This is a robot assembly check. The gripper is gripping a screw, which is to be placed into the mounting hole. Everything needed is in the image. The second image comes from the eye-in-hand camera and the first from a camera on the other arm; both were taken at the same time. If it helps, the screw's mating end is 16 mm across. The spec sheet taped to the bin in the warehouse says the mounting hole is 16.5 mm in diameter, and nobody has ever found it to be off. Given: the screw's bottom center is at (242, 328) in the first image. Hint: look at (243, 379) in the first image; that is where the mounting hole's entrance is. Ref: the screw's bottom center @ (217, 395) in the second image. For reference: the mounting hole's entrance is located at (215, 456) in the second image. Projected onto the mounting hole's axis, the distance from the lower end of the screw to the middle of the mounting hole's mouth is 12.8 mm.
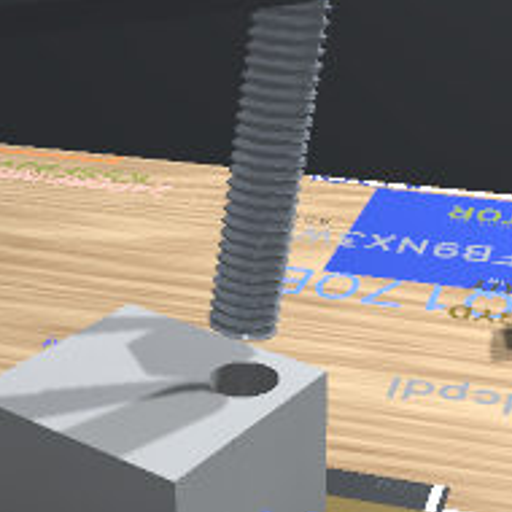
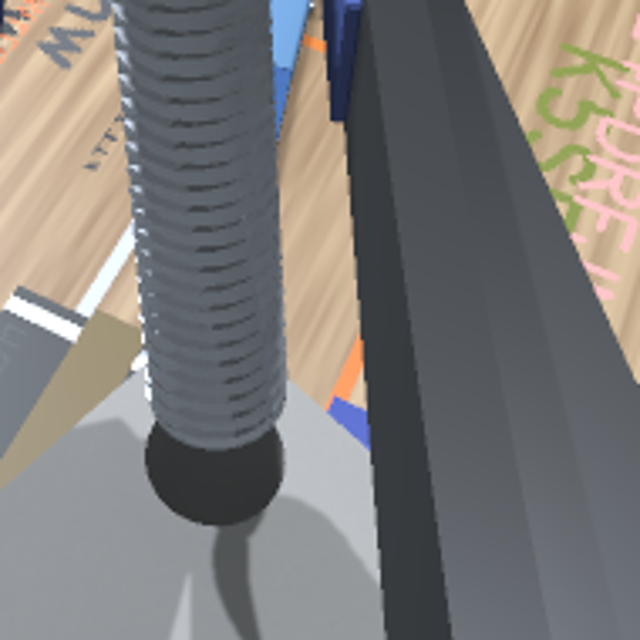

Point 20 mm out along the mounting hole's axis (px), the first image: (240, 299)
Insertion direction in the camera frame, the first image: [0.01, 0.79, 0.62]
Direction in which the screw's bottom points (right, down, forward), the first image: [-0.17, 0.84, 0.52]
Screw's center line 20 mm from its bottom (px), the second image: (208, 260)
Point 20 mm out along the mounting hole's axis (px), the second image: (222, 359)
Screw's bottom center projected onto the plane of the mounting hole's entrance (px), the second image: (213, 455)
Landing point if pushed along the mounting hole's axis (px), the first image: (244, 378)
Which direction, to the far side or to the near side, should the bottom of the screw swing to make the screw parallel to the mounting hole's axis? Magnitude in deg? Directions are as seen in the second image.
11 deg to the far side
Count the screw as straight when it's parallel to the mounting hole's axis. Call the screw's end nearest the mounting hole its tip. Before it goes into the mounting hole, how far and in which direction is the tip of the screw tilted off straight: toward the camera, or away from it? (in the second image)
11° toward the camera
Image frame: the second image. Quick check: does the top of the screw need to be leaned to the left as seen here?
No.
